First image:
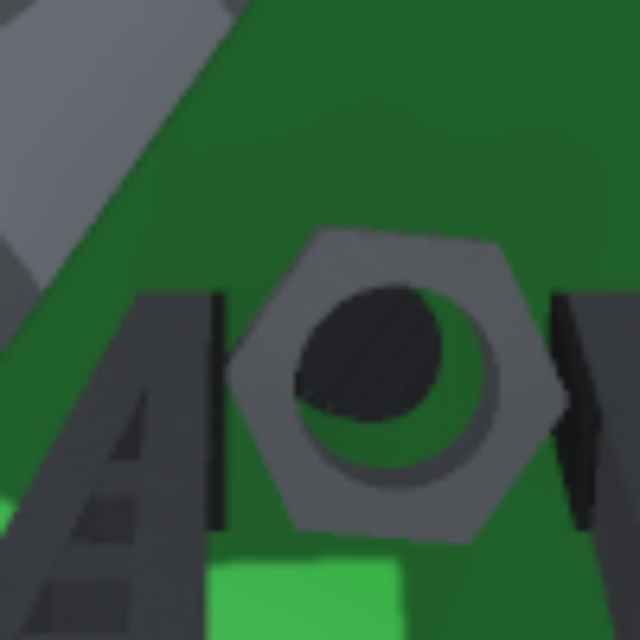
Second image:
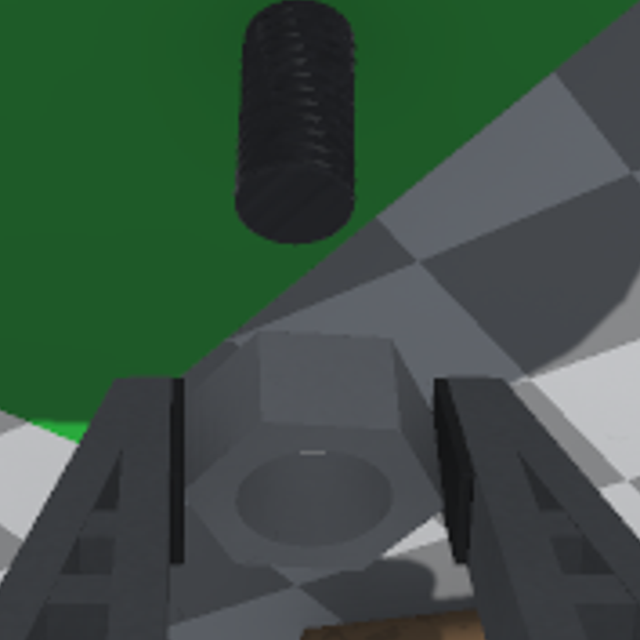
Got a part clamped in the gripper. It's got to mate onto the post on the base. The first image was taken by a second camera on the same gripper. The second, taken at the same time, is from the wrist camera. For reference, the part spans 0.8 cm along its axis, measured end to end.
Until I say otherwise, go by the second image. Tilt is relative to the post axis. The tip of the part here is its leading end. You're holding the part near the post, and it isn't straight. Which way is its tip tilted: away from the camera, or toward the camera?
away
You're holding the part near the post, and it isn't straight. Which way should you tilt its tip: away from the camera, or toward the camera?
toward
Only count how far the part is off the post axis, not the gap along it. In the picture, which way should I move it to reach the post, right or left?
left
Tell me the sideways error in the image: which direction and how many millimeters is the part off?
Right, 1 mm
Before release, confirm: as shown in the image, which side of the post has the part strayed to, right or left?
Right
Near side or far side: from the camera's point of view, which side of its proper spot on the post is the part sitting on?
Near side
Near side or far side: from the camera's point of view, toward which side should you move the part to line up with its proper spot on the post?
Far side
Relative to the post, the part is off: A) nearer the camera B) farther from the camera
A
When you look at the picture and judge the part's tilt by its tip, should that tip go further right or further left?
The tip should go further right.
